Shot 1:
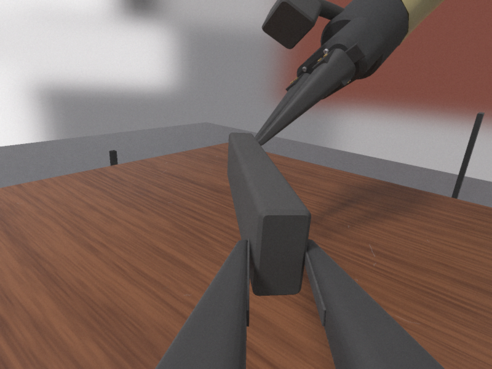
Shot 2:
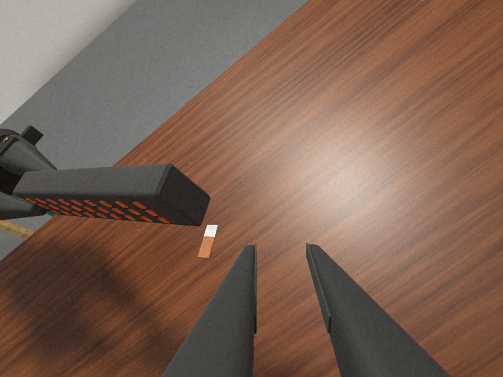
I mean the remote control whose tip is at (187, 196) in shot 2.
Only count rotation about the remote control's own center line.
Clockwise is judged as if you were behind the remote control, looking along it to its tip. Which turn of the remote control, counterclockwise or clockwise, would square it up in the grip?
Counterclockwise
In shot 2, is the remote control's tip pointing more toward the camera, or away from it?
Toward
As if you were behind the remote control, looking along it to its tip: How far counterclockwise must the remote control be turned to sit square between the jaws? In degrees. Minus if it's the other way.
5
